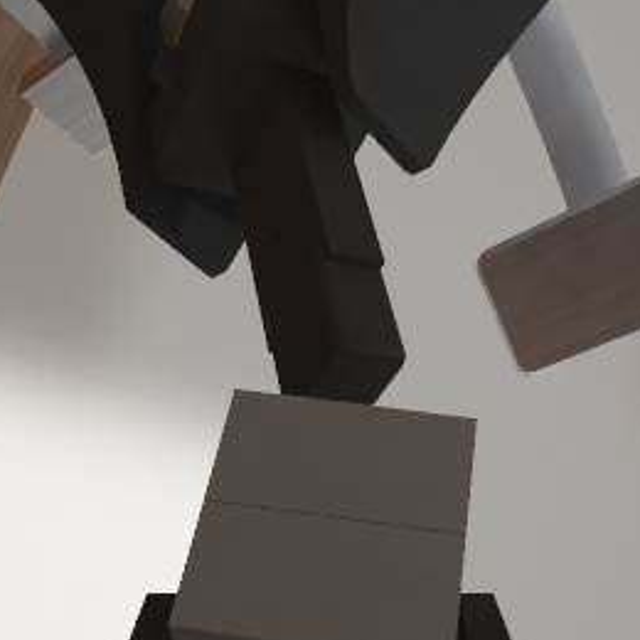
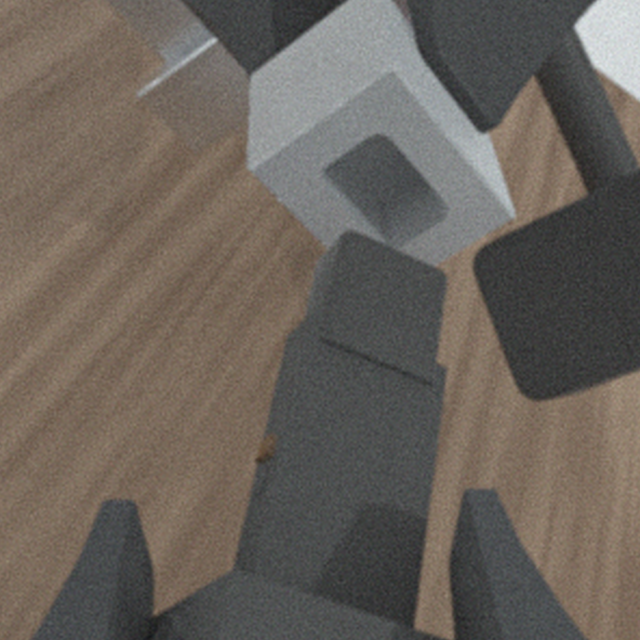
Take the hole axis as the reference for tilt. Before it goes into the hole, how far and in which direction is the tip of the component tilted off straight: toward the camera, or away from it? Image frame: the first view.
3° away from the camera
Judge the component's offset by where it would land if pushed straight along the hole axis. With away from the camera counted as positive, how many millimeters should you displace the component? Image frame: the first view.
0.6 mm
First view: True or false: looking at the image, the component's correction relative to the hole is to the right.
True
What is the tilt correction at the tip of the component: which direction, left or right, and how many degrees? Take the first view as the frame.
Left, 20°
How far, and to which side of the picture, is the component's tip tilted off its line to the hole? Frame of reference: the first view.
20° to the right
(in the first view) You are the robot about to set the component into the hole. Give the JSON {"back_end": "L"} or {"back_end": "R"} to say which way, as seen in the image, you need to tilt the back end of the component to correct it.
{"back_end": "R"}
